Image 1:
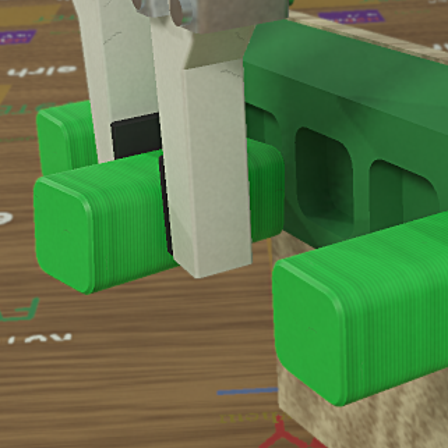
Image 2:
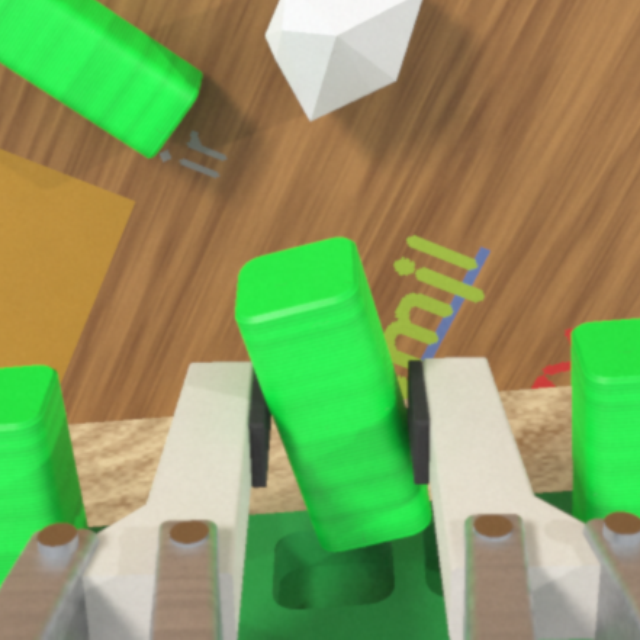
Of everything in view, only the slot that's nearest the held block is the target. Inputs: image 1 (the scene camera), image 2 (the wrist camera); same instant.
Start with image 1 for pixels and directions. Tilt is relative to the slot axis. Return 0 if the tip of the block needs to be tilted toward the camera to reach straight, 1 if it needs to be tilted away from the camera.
0
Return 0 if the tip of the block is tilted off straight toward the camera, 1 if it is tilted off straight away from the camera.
1
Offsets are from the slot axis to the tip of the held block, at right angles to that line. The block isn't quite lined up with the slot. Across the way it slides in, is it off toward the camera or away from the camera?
away
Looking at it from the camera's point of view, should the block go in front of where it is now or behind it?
front
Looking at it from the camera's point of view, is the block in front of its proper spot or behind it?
behind
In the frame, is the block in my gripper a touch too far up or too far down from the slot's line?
up
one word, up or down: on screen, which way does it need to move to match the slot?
down
